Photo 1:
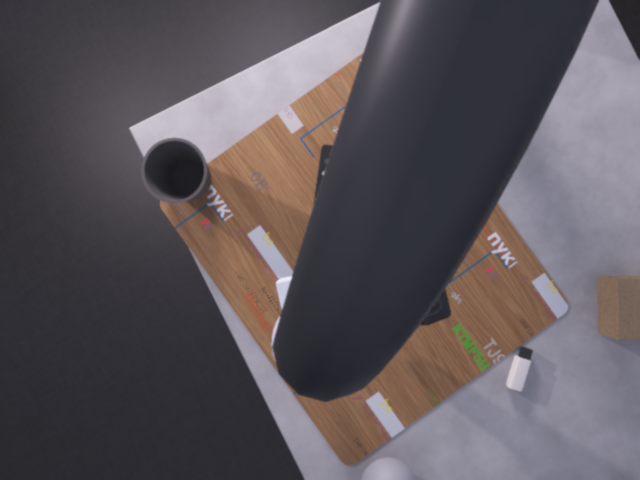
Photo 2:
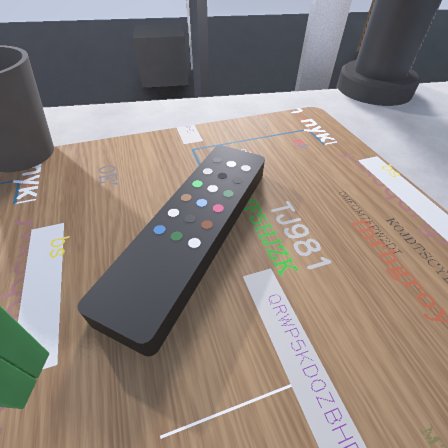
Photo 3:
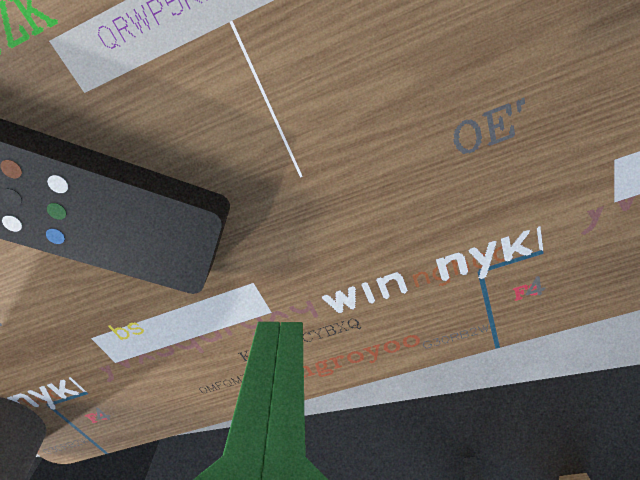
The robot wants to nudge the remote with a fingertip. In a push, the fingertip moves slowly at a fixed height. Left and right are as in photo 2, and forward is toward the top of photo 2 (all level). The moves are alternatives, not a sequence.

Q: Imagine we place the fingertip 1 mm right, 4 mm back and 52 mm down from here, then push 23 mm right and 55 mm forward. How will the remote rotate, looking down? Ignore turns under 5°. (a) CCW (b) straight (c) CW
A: b

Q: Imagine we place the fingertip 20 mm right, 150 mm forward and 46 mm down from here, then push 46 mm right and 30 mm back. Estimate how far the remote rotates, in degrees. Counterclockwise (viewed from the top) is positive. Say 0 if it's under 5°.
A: -29

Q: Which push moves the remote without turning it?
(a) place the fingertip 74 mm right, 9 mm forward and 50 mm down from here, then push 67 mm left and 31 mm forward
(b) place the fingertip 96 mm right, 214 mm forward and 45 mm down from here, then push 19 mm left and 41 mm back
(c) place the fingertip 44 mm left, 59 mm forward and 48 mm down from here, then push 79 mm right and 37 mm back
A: (b)
